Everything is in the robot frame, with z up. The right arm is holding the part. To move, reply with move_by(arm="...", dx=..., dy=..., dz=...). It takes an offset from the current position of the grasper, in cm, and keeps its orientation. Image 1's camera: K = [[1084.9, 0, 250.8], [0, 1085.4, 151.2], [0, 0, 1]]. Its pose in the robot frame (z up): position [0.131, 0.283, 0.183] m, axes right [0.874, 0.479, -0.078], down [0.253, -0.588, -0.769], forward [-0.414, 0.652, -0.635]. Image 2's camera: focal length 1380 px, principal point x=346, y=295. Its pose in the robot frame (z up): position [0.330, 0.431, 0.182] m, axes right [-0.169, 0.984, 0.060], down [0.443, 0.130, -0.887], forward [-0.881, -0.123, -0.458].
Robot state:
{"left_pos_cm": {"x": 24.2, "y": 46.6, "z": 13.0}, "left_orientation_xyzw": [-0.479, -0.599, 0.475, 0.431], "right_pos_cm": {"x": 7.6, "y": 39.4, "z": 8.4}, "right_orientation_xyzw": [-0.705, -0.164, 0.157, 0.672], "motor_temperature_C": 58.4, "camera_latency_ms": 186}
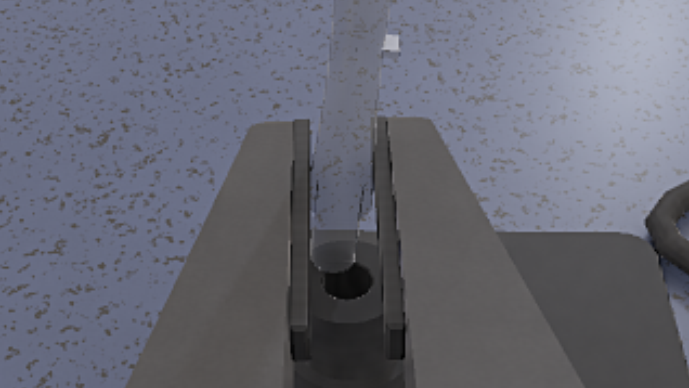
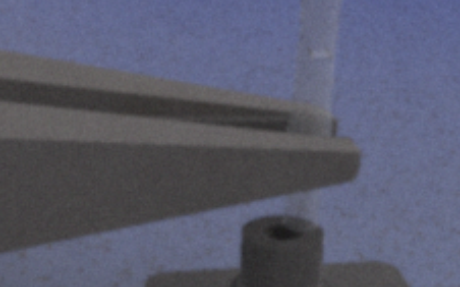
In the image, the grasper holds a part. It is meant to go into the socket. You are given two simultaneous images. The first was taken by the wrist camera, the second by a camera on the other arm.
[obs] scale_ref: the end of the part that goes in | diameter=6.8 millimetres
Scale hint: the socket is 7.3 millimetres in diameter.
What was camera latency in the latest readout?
186 ms
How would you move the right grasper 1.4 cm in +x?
move_by(arm="right", dx=1.4, dy=0.0, dz=0.0)
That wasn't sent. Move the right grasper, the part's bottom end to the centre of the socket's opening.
move_by(arm="right", dx=0.4, dy=-0.3, dz=-0.1)
